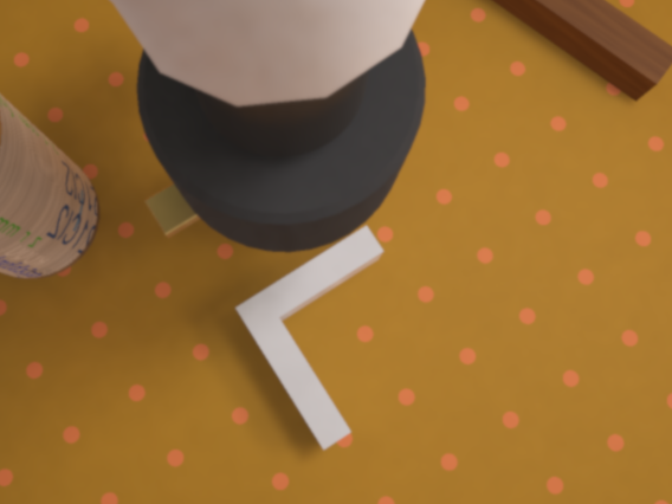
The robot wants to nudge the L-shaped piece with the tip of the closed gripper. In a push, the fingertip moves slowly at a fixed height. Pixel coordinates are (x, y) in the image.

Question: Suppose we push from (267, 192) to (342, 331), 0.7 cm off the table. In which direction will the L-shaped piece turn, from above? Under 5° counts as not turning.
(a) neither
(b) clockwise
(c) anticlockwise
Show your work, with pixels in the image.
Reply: In the image, it goes mostly down.
The center of mass is at (305, 327).
The push's line passes right of the center of mass.
Pushing down, right of the center of mass, turns it clockwise.
Answer: b
